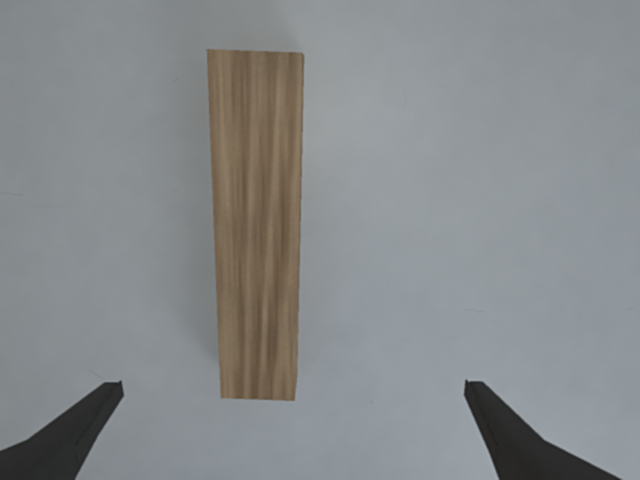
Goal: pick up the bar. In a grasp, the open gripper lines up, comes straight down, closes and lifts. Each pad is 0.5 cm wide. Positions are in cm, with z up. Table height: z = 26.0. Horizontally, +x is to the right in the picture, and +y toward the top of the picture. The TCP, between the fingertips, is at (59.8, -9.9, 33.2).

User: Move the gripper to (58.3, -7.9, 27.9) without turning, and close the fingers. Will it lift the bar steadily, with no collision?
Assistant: No.

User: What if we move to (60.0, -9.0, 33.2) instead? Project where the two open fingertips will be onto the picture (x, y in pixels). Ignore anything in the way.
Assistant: (127, 359) and (475, 358)

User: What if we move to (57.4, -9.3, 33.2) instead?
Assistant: (33, 365) and (378, 364)

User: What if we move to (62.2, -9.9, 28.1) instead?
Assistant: (242, 305) and (491, 303)

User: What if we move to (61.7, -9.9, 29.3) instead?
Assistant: (221, 320) and (487, 319)

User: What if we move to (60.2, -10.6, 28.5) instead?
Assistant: (188, 324) and (439, 323)

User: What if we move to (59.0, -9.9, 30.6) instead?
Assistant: (133, 337) and (418, 336)
